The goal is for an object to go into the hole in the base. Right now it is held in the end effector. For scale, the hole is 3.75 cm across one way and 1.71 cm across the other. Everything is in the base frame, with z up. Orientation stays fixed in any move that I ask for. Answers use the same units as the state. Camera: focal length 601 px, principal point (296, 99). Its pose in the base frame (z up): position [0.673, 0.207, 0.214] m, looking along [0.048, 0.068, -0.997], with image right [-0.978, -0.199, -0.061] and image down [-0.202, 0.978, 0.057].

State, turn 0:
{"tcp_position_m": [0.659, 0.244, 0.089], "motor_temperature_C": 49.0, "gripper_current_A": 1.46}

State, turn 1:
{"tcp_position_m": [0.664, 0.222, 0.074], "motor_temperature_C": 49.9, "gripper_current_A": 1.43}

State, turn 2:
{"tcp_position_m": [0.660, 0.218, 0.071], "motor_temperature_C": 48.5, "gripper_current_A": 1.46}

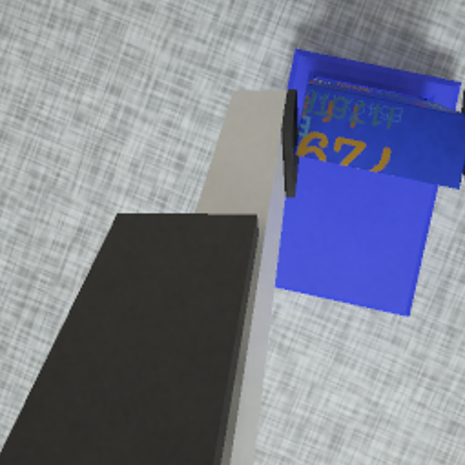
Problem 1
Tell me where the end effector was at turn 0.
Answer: [0.659, 0.244, 0.089]
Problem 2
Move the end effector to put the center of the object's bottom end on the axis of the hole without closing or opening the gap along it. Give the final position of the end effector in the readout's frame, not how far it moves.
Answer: [0.660, 0.219, 0.071]
